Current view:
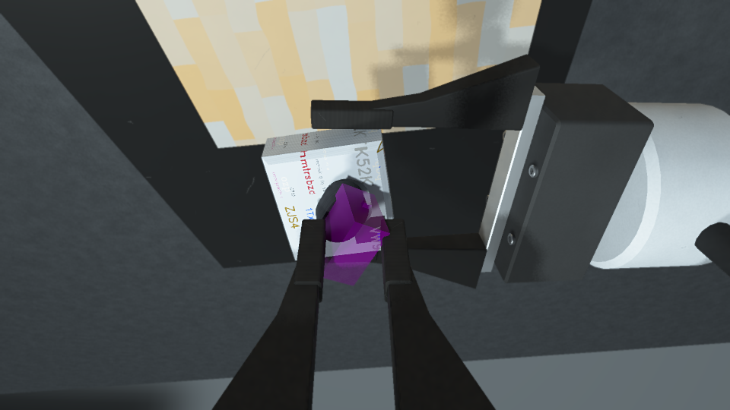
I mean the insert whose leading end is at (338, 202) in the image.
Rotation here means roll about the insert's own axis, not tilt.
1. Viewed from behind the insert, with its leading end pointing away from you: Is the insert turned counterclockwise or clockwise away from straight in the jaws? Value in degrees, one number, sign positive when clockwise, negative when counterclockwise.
29

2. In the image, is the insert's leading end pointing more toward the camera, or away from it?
away

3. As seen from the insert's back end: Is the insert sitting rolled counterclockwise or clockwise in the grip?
clockwise

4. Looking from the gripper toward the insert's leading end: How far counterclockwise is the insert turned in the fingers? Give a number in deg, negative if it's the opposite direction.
-29
